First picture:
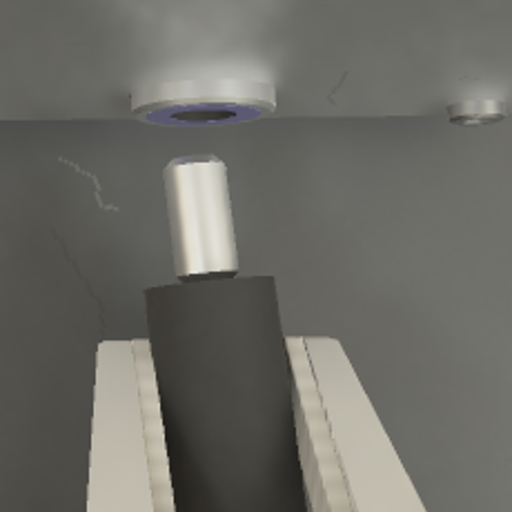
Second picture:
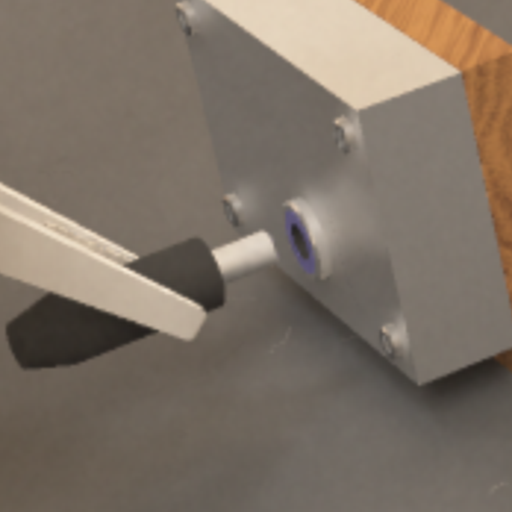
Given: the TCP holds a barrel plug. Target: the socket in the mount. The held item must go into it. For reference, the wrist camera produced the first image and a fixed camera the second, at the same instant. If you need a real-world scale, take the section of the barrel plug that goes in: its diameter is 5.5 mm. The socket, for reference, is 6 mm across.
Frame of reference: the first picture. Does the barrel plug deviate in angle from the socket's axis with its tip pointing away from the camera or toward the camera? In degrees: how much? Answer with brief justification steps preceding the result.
If it were straight, the barrel plug would be seen about 82° from end-on
It's seen about 81° from end-on
Its tail end leans 82 - 81 = 1° toward the camera, so its tip points away from the camera
So: 1° away
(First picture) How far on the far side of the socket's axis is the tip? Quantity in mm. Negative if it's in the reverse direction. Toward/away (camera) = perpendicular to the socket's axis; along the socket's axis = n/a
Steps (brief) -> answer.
The first picture: tip at (192, 158), socket at (203, 115)
The second picture: tip at (272, 246), socket at (300, 242)
Let g be the gap along the axis, d the offset away from the first picture's camera, and s the offset to the right in the first picture
s ≈ -1.1 mm
In the first picture it looks 3.8 mm out along the axis: 0.98 g + 0.18 d = 3.8
In the second picture it looks -0.9 mm across the axis (down is positive): 0.96 d + 0.29 s = -0.9
Solving: g = 4.0 mm, d = -0.6 mm
So: -0.6
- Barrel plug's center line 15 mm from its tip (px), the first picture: (214, 331)
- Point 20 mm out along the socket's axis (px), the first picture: (214, 343)
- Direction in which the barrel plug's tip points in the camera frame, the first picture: [-0.09, -0.96, 0.26]
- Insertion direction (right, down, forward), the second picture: [0.84, -0.33, 0.43]
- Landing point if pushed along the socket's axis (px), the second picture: (296, 237)
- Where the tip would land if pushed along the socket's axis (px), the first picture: (190, 114)
